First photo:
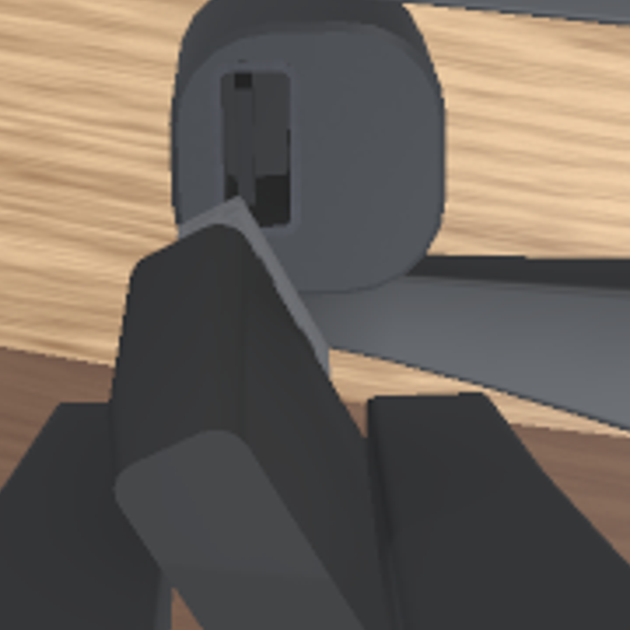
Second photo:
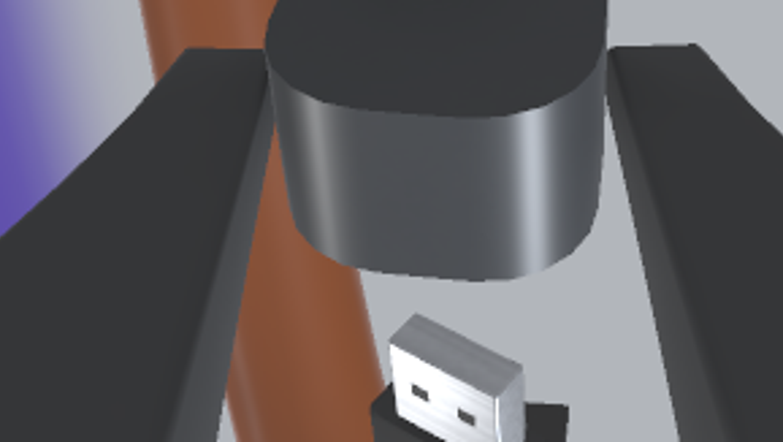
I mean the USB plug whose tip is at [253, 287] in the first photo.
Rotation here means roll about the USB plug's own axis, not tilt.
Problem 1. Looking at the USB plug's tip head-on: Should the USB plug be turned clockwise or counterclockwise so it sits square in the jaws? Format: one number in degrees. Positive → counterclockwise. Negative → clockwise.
27

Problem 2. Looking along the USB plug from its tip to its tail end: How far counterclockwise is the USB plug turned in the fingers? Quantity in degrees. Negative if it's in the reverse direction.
-27

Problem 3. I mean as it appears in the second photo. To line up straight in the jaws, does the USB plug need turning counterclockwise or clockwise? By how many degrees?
27 deg counterclockwise

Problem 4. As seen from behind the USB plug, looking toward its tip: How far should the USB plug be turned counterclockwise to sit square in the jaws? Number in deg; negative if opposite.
-27
